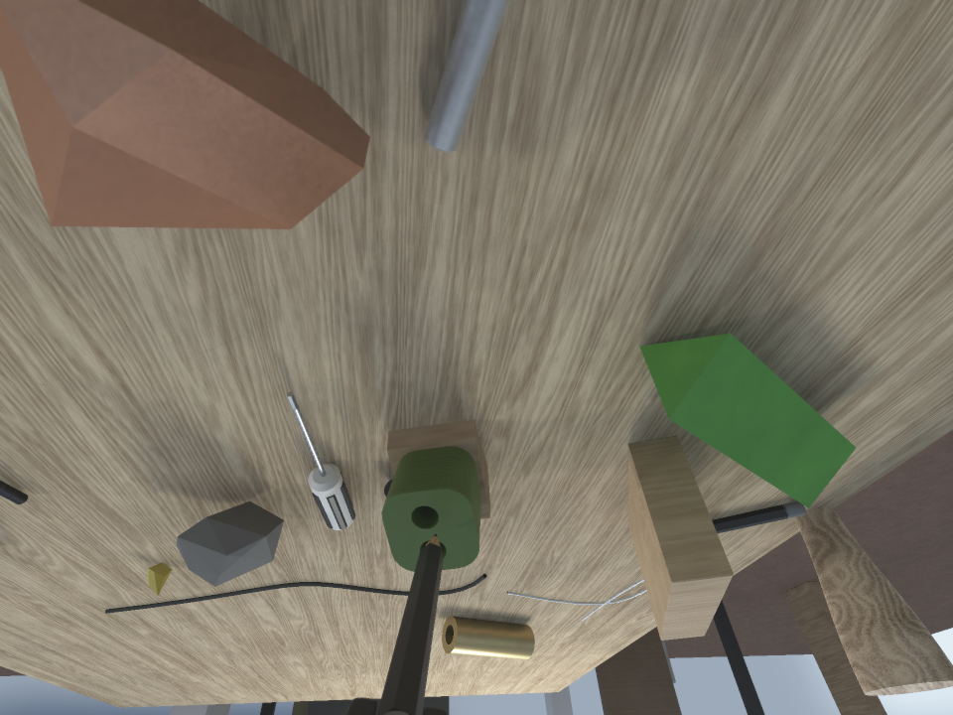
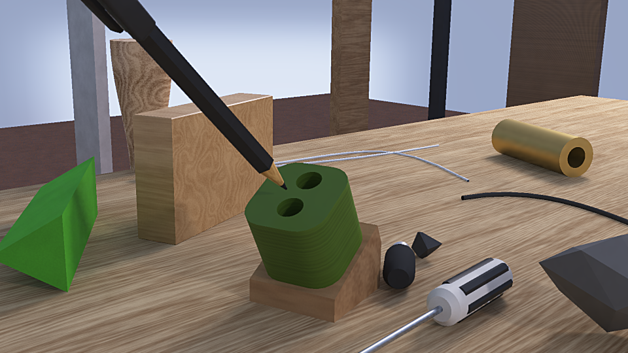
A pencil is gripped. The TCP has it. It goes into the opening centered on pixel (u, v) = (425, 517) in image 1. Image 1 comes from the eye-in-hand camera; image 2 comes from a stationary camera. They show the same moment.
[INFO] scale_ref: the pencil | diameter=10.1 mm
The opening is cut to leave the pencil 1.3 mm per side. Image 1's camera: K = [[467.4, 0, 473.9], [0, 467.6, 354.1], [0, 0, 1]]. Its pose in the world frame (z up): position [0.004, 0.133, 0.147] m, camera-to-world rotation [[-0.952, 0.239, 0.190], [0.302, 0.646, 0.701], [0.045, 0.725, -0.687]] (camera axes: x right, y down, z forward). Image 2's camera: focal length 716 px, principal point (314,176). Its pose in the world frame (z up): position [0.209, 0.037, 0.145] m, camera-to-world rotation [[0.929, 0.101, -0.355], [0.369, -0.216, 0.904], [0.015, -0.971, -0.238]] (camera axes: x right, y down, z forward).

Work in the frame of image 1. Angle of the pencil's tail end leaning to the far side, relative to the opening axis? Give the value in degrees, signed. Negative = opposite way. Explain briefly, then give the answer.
If it were straight, the pencil would be seen about 40° from end-on
It's seen about 21° from end-on
Its tail end leans 40 - 21 = 19° to the near side, so its leading end points to the far side
Answer: -19

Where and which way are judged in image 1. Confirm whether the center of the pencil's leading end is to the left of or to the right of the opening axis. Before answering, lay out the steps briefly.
Leading end at (435,535), opening at (425,517)
Gap along the axis ≈ 4.6 mm
Pushed straight in, it lands at (436,528)
Its miss has a component of 13.6 px right
Scale that way ≈ 2.17 px/mm
Offset = 13.6 / 2.17 = 6.3 mm
Answer: Right

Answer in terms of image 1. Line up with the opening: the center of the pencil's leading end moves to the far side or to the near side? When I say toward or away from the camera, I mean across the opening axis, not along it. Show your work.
Image 1: leading end at (435,535), opening at (425,517)
Image 2: leading end at (286,189), opening at (290,207)
Let g be the gap along the axis, d the offset away from image 1's camera, and s the offset to the right in image 1
s ≈ 6.3 mm
In image 1 it looks 6.4 mm out along the axis: 0.63 g + 0.78 d - 0.02 s = 6.4
In image 2 it looks 1.0 mm across the axis (right is positive): 0.87 d - 0.49 s = 1.0
Solving: g = 4.5 mm, d = 4.7 mm
Answer: Near side
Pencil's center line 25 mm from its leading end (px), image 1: (431,558)
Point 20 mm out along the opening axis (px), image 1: (418,548)
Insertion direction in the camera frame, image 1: [0.04, -0.32, 0.95]
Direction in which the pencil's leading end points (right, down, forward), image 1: [-0.01, 0.01, 1.00]
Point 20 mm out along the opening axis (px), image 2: (279,173)
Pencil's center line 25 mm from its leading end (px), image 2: (259,159)
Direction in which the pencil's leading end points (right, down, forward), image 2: [0.44, 0.53, 0.73]
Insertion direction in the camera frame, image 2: [0.22, 0.76, 0.61]
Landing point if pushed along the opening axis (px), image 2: (288,196)
